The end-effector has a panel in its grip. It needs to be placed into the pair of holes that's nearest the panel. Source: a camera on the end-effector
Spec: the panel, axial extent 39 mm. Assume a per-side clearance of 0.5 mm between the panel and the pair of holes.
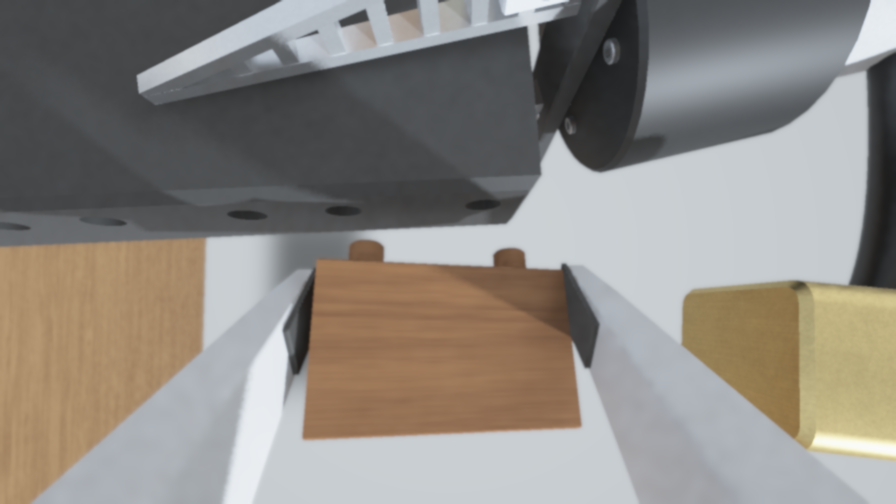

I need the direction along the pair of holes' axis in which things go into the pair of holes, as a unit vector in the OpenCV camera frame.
[-0.05, -0.98, 0.17]

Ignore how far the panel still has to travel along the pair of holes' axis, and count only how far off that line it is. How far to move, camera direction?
2.1 mm away from the camera.

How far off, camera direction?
2.1 mm too close to the camera.

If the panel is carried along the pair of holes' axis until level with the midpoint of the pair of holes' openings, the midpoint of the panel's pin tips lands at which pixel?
(438, 204)

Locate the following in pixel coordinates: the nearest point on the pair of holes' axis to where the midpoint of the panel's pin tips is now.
(415, 251)

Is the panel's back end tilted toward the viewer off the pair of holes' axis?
yes

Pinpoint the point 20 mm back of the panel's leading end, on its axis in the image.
(441, 336)

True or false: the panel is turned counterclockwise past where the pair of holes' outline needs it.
False

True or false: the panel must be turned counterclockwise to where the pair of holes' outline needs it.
True

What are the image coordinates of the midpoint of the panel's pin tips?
(440, 248)

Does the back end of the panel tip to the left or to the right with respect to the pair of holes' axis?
left

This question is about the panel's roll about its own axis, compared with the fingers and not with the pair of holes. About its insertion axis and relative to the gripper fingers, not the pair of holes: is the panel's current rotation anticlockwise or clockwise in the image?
clockwise

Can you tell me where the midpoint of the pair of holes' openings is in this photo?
(413, 208)

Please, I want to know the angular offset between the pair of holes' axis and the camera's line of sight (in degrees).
74 degrees

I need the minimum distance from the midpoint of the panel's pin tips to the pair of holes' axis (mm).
6.2 mm
